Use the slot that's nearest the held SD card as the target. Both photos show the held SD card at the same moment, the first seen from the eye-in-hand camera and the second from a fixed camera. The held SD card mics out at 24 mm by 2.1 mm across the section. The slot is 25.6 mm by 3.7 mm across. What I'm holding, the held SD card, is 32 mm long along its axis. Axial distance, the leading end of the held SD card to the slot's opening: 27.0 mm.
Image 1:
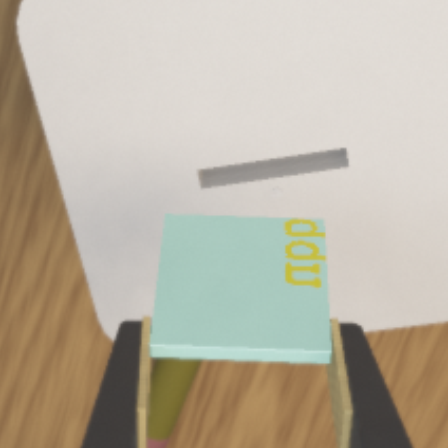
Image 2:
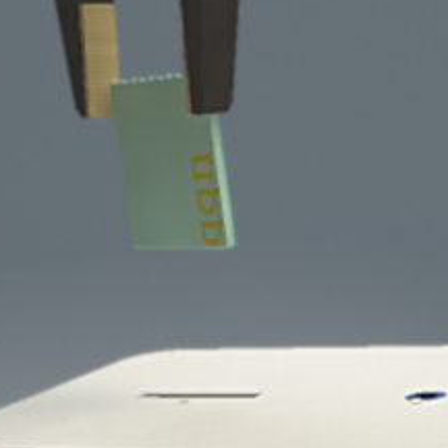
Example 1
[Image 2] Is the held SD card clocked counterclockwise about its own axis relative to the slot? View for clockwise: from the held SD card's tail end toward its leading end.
No
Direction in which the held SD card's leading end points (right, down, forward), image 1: [0.06, -0.62, 0.79]
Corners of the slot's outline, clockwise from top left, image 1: (196, 169), (346, 147), (349, 167), (200, 189)
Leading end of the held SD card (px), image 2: (183, 246)
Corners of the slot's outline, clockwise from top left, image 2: (134, 397), (144, 392), (264, 393), (254, 398)
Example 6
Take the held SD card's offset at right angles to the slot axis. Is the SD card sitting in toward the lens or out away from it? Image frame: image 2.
out
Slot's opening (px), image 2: (198, 395)
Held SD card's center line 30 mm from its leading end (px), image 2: (160, 88)
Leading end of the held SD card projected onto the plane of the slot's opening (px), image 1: (249, 141)
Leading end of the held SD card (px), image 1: (244, 221)
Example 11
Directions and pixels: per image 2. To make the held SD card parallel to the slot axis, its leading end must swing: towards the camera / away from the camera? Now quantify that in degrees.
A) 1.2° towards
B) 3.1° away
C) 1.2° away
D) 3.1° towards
D
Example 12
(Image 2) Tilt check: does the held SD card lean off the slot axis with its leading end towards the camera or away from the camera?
Away
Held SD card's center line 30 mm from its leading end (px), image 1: (240, 345)
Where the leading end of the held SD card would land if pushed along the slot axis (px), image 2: (199, 387)
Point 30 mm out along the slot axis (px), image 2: (180, 234)
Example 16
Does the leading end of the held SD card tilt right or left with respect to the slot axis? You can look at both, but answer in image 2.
Right
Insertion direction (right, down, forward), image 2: [0.10, 0.99, 0.07]
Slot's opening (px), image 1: (272, 168)
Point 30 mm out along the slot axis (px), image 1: (270, 260)
